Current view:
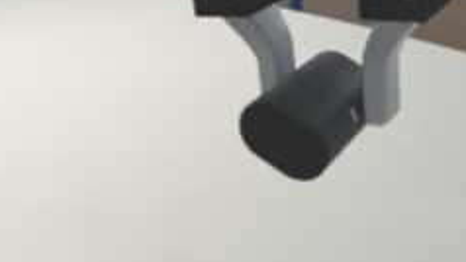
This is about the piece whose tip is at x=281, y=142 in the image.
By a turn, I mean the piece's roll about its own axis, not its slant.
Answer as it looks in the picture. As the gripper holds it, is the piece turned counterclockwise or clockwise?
clockwise

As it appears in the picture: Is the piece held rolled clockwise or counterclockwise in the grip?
clockwise
